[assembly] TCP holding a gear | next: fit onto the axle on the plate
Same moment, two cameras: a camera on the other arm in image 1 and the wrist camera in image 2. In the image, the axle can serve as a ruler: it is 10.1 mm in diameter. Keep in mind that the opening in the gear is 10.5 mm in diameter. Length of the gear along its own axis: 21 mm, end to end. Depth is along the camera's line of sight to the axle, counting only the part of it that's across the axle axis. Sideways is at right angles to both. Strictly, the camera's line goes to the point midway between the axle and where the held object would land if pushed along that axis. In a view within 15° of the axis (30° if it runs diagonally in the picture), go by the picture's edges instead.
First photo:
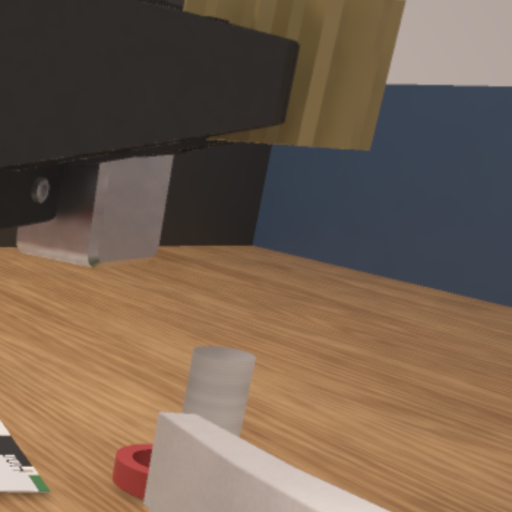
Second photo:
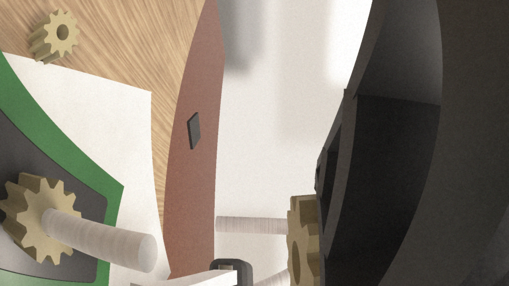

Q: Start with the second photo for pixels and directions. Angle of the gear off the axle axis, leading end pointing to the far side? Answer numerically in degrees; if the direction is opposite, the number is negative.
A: +2
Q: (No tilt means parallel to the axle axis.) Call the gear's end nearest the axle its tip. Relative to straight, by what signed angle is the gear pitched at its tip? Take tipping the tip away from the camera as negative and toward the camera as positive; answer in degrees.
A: -2°
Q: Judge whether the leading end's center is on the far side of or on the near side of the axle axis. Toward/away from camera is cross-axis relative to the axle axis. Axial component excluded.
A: near side
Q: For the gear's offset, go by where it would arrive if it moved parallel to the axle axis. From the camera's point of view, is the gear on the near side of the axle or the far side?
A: The near side.
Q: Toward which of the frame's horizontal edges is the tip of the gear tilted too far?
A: Toward the bottom edge
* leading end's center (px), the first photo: (261, 142)
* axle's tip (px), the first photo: (224, 353)
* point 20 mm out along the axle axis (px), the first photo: (246, 236)
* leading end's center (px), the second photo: (295, 262)
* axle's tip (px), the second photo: (148, 253)
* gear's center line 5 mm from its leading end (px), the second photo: (317, 260)
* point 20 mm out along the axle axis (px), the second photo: (229, 263)
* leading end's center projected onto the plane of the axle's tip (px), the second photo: (146, 253)
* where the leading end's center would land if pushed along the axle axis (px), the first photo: (221, 351)
